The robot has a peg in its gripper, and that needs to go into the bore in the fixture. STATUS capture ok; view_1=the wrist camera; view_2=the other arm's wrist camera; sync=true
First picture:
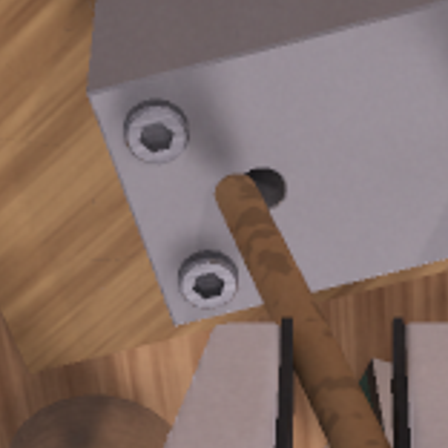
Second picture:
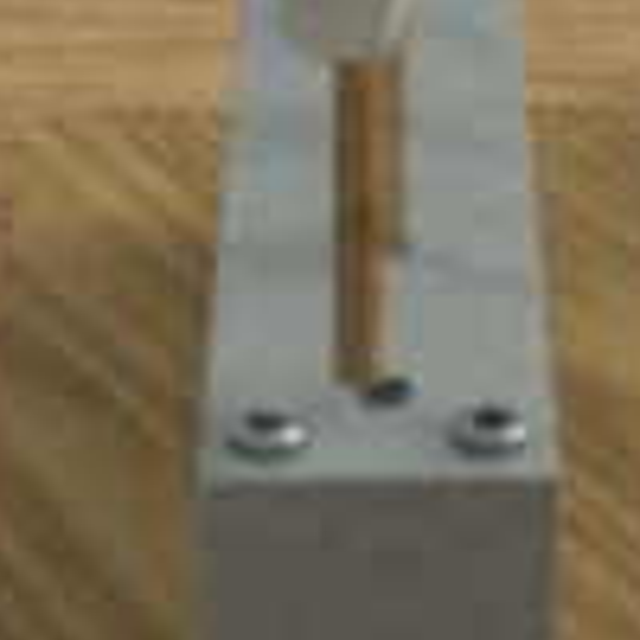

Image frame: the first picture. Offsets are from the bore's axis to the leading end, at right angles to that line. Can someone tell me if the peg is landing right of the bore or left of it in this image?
It's landing left of it.
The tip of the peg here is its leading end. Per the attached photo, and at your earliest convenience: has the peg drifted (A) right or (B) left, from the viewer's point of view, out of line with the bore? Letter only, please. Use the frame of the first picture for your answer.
B
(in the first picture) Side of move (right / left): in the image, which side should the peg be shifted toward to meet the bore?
Right
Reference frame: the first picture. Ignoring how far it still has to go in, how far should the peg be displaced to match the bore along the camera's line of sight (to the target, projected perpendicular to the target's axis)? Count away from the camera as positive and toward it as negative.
+1 mm
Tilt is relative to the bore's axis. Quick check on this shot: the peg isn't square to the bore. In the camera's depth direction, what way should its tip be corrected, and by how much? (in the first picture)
Toward the camera, 2°
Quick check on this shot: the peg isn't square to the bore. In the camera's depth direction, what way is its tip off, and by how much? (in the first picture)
Away from the camera, 2°
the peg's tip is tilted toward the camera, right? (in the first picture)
no
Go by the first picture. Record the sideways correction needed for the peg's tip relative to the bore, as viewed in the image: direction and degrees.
Right, 11°
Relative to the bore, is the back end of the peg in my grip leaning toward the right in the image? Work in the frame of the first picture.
Yes
